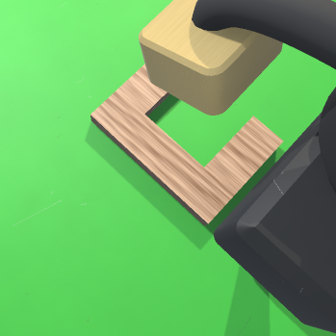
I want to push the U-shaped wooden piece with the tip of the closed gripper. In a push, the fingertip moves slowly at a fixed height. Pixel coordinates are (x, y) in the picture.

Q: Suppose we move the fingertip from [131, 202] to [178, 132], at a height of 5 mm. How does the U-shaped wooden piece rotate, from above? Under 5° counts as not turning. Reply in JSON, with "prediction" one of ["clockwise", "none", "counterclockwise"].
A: {"prediction": "none"}
